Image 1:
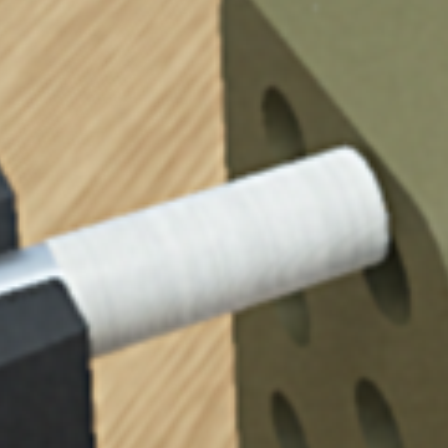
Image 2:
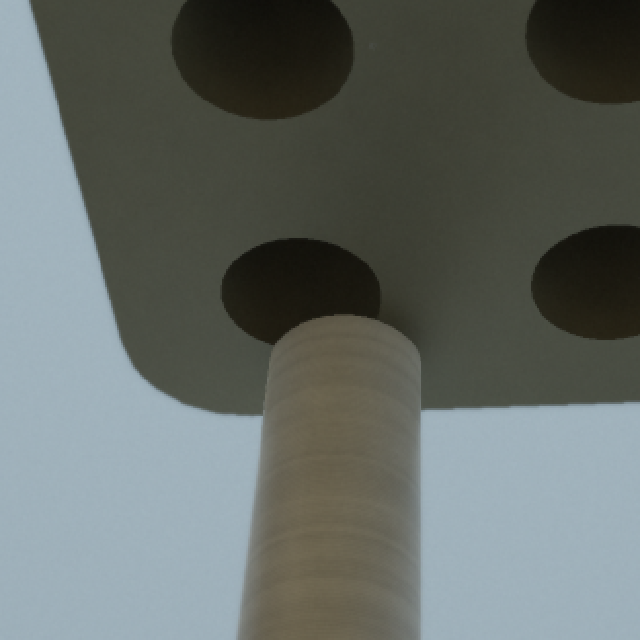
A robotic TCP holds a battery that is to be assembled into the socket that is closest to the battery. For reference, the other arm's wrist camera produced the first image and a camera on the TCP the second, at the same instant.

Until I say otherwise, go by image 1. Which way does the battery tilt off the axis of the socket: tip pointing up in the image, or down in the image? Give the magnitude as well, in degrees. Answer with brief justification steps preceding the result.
Tip at (363, 204)
30 mm back along its center line: (126, 281)
If it were straight, that would be at (126, 282)
The difference has a component of 1.2 px up in the image
At about 8.84 px/mm, that's 1.2 / 8.84 = 0.1 mm
Its rear end leans asin(0.1 / 30) = 0° that way
So: 0°

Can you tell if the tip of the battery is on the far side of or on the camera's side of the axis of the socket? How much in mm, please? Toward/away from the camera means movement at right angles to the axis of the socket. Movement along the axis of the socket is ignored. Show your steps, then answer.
Image 1: tip at (363, 204), socket at (383, 269)
Image 2: tip at (346, 363), socket at (301, 296)
Let g be the gap along the axis, d the offset away from image 1's camera, and s the offset downward in image 1
s ≈ -8.2 mm
In image 1 it looks -0.2 mm out along the axis: 0.94 g + 0.35 d + 0.01 s = -0.2
In image 2 it looks 5.7 mm out along the axis: 0.75 g - 0.55 d - 0.38 s = 5.7
Solving: g = 1.1 mm, d = -3.2 mm
So: camera's side, 3.2 mm
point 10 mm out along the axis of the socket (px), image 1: (308, 295)
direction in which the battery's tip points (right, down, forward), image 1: [0.86, -0.24, 0.45]
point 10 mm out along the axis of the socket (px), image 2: (291, 387)
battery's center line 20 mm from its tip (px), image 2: (333, 569)
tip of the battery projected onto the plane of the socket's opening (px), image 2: (346, 354)
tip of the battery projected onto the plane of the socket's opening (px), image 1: (371, 201)
